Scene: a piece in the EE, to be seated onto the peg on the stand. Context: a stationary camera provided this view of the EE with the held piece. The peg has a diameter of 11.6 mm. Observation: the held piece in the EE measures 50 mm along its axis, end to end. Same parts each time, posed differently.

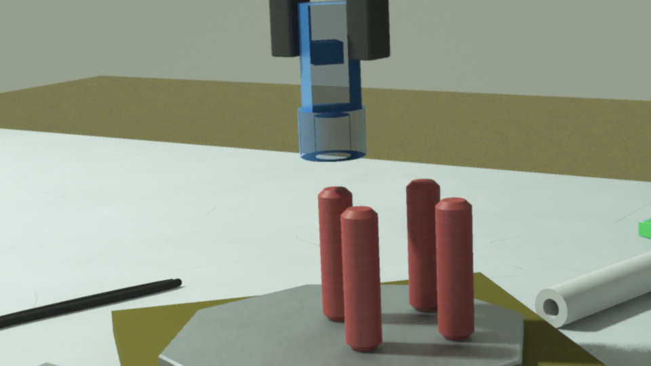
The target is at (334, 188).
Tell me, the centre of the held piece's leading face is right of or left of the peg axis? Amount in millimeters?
0.0 mm
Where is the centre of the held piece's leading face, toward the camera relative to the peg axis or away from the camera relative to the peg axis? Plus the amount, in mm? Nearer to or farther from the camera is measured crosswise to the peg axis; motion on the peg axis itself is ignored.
0.0 mm
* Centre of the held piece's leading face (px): (333, 155)
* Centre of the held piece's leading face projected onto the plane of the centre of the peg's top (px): (334, 188)
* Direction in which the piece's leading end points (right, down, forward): [0.04, 0.98, 0.20]

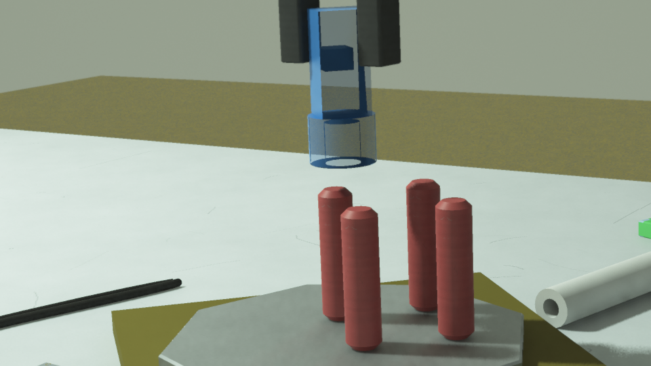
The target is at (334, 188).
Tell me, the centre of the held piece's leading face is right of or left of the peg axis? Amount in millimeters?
Right, 3.2 mm
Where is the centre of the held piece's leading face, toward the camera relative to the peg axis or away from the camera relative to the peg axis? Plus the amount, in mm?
Toward, 2.8 mm
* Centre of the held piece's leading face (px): (343, 162)
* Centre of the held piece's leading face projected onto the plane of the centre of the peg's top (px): (344, 189)
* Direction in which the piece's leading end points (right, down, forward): [0.04, 0.98, 0.20]

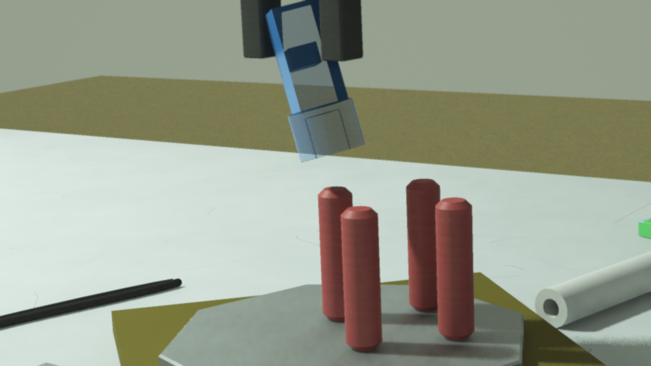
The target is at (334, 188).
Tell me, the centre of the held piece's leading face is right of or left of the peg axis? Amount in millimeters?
0.0 mm
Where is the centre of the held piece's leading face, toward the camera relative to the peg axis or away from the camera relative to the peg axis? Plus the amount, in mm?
0.0 mm
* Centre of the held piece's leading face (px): (333, 153)
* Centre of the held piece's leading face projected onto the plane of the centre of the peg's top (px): (334, 188)
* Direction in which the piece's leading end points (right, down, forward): [0.27, 0.96, 0.02]

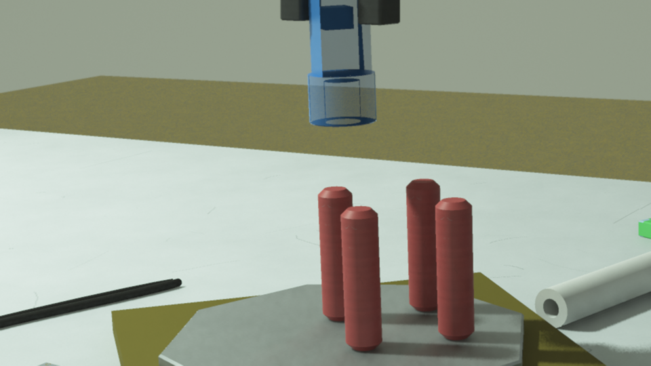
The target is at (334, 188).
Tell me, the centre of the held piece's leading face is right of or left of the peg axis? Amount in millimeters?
Right, 3.7 mm
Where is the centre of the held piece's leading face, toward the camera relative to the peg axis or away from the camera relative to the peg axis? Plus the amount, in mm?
Away, 1.4 mm
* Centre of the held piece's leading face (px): (343, 121)
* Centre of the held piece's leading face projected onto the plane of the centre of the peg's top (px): (345, 187)
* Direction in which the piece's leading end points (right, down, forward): [0.04, 0.98, 0.20]

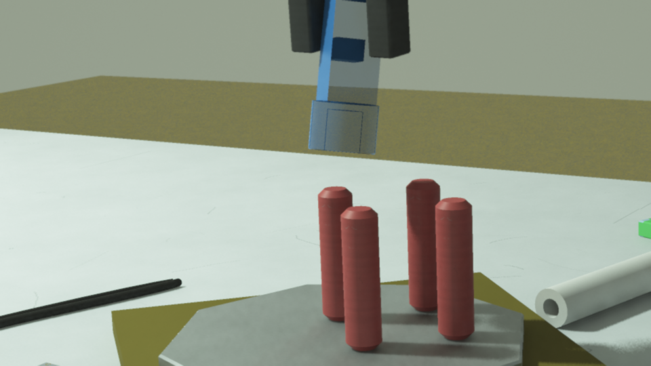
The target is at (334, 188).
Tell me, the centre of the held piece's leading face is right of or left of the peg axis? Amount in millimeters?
Right, 2.8 mm
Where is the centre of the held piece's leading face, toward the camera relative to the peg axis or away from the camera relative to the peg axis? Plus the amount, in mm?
Toward, 1.7 mm
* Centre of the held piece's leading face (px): (341, 151)
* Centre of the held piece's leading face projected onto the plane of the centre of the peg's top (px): (343, 189)
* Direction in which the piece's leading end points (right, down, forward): [-0.08, 1.00, 0.03]

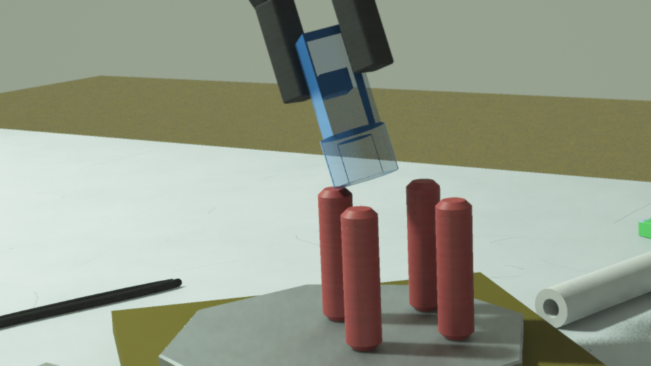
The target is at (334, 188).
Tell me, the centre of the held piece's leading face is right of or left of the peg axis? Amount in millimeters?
Right, 10.6 mm
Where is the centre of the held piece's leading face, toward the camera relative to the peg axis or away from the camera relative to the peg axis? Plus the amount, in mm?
Toward, 6.2 mm
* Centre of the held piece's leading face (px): (366, 179)
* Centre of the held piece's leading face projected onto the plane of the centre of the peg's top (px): (367, 191)
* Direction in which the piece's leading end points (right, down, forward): [0.29, 0.95, -0.07]

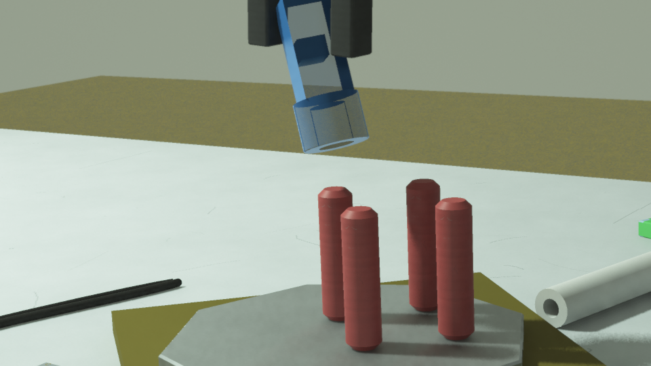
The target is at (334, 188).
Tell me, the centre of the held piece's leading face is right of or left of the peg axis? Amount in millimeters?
Right, 1.2 mm
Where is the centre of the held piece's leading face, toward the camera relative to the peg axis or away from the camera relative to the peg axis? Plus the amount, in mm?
Toward, 0.9 mm
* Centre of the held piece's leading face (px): (336, 145)
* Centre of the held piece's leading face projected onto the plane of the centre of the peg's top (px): (338, 188)
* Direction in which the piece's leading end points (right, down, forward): [0.23, 0.97, -0.09]

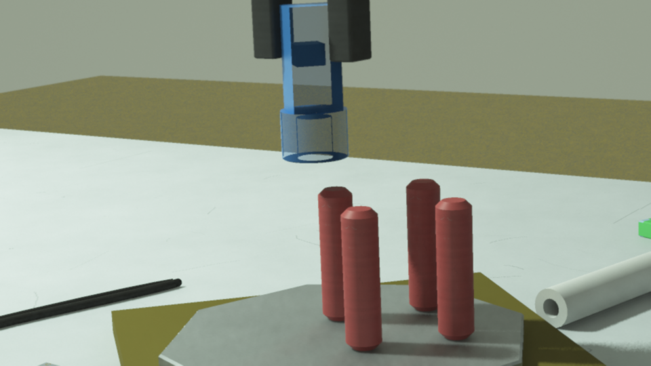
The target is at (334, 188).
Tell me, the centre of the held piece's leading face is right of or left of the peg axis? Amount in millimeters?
Left, 5.9 mm
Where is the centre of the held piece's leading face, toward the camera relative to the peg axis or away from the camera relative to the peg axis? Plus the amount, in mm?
Away, 1.6 mm
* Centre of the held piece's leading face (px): (315, 157)
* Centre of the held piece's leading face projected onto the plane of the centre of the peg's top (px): (316, 188)
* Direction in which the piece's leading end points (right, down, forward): [0.04, 0.98, 0.20]
